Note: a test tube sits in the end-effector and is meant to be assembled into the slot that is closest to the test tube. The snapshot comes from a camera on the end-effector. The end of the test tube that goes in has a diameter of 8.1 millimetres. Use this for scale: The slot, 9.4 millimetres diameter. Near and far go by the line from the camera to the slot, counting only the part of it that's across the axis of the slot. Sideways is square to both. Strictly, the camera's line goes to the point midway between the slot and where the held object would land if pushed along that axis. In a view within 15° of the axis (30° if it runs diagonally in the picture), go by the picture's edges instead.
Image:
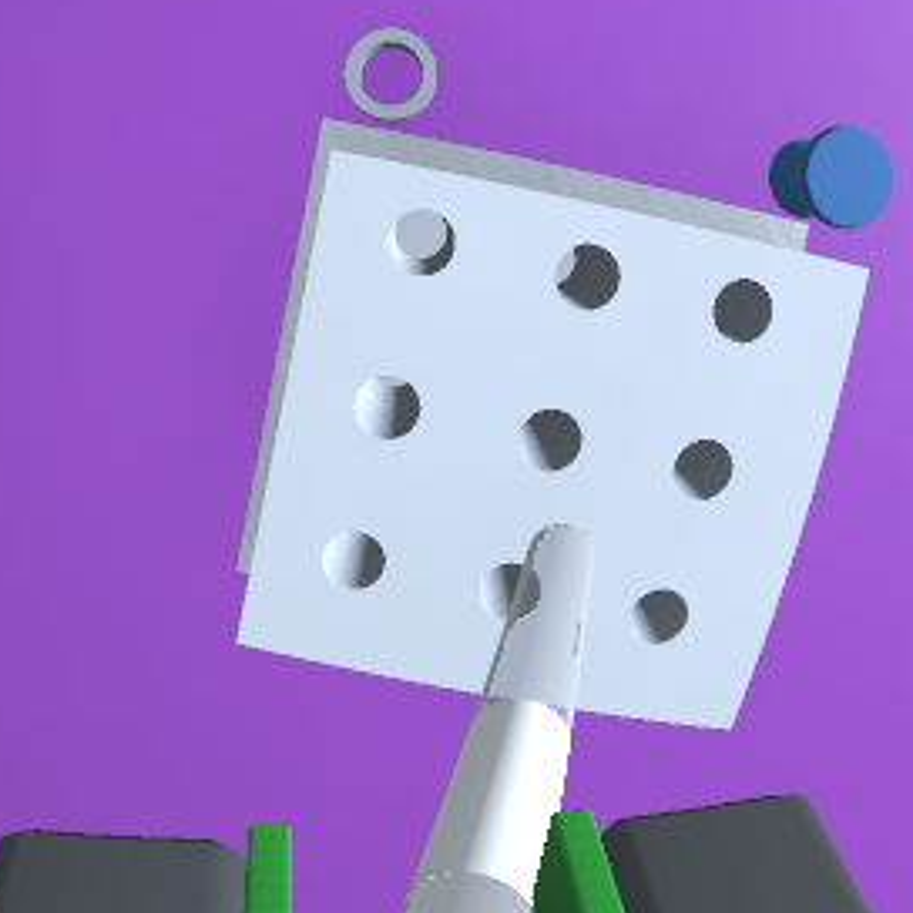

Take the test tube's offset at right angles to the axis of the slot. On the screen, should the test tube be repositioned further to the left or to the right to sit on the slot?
It should be repositioned further to the right.
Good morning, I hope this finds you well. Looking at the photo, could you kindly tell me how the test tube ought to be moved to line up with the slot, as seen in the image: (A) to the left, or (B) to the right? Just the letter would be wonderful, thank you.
B
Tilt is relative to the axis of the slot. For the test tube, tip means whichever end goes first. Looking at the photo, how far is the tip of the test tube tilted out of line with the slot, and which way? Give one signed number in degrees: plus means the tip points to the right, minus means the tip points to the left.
11°
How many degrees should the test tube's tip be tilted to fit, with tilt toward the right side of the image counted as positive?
-11°
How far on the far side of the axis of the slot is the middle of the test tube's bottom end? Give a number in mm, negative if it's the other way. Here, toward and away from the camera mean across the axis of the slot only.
6.4
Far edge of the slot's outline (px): (562, 468)
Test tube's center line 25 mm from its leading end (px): (542, 641)
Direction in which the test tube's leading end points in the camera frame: [0.33, -0.11, 0.94]
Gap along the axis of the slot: 24.5 mm
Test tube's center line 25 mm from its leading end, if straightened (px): (596, 642)
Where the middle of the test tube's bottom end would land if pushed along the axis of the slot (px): (538, 492)
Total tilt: 12°
